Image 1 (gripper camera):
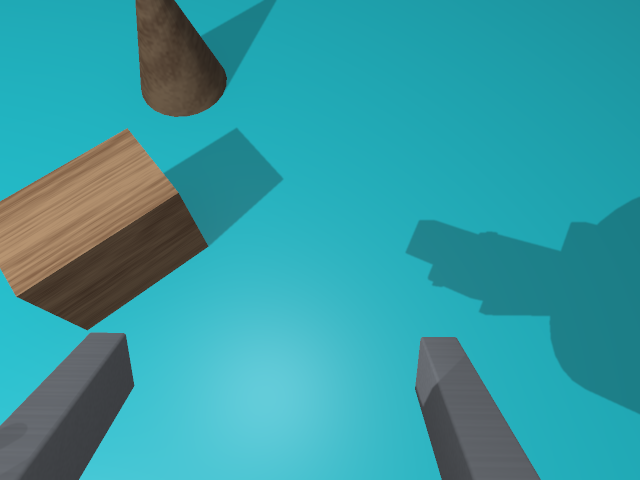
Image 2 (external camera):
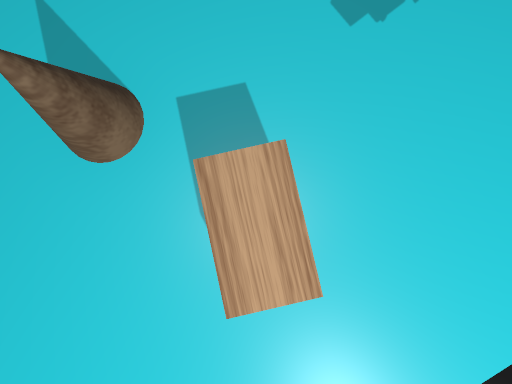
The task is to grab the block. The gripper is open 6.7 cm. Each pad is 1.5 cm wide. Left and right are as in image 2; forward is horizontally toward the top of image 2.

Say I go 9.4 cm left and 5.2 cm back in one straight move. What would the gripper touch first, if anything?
Nothing
